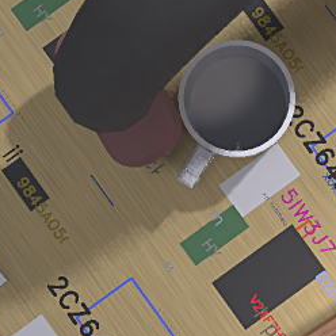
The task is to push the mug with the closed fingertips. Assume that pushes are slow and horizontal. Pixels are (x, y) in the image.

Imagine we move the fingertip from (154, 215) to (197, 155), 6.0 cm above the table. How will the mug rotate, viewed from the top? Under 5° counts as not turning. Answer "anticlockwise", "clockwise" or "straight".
straight
